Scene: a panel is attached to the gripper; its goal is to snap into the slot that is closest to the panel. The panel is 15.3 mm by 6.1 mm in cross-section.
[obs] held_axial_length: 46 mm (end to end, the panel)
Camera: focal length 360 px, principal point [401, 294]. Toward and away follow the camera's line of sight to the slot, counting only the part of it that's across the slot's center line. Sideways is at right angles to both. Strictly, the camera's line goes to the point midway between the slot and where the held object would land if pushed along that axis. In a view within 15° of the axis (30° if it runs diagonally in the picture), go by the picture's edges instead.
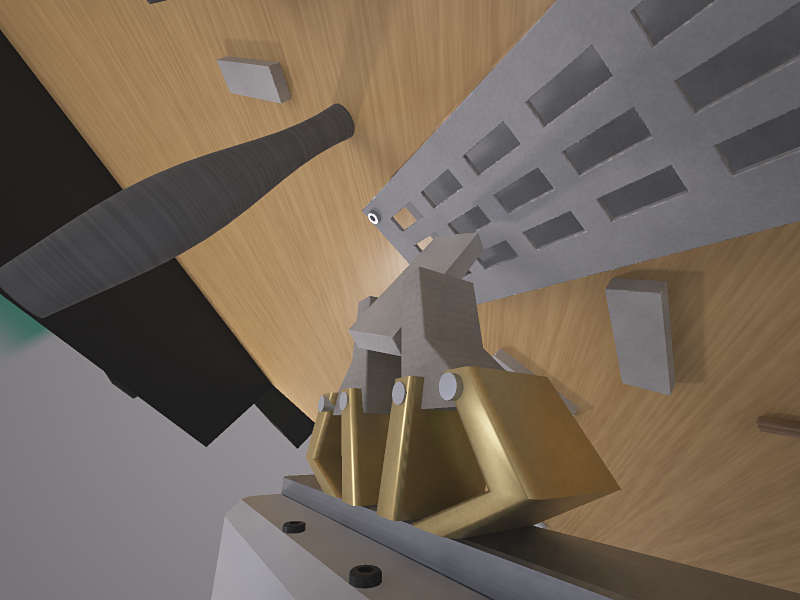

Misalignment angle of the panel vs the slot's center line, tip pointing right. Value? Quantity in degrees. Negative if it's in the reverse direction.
0
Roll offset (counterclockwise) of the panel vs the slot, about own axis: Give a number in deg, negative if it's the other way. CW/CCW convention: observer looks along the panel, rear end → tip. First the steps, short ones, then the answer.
Across its tip, its midline runs from [456, 233] to [462, 250]
Matched to the slot, that would run from [453, 234] to [465, 249]
So it's rolled about 23° clockwise
Final answer: -23
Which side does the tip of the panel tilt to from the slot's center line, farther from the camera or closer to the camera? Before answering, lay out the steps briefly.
Tip at [459, 242]
30 mm back along its center line: [409, 301]
If it were straight, that would be at [403, 307]
The difference has a component of 7.0 px closer to the camera
At about 1.65 px/mm, that's 7.0 / 1.65 = 4.2 mm
Its rear end leans asin(4.2 / 30) = 8° that way, so its tip points farther from the camera
Final answer: farther
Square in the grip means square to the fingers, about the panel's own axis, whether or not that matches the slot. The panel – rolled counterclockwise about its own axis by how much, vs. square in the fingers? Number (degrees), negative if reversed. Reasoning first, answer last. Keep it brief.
Across its tip, its midline runs from [456, 233] to [462, 250]
Square in the fingers, that would run from [453, 234] to [465, 249]
So it's rolled about 23° clockwise
Final answer: -23
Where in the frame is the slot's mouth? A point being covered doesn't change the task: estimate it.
[468, 224]
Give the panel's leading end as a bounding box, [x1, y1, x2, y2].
[436, 232, 484, 251]
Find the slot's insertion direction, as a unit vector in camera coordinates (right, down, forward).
[0.59, -0.67, 0.46]
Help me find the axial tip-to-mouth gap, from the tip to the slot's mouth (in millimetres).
7.4 mm
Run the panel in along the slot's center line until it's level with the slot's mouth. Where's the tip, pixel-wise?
[471, 228]
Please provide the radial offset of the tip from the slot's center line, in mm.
1.9 mm
